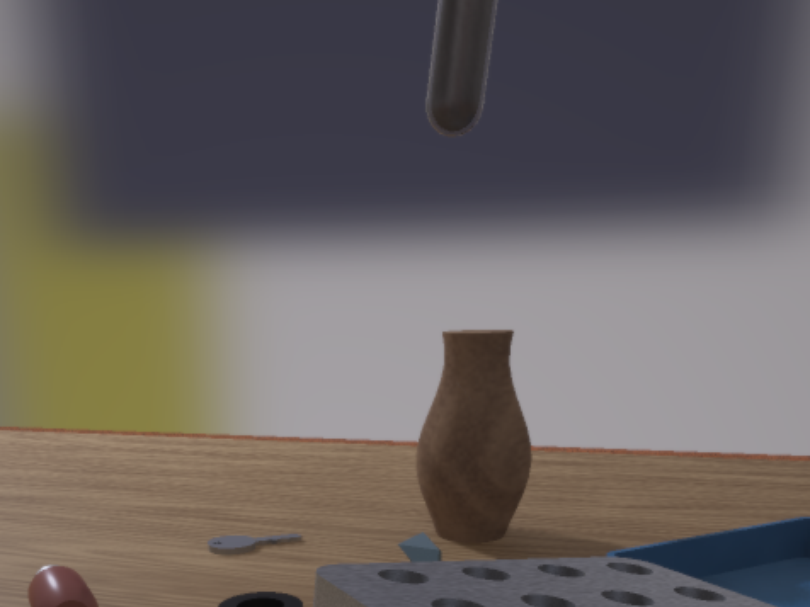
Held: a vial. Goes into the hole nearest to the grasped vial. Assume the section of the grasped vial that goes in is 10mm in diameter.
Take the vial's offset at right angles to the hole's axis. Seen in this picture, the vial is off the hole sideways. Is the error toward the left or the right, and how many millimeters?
Toward the left, 1 mm
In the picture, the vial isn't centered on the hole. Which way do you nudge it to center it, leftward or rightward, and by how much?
Rightward, 1 mm
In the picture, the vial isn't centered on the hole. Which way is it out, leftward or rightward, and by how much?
Leftward, 1 mm
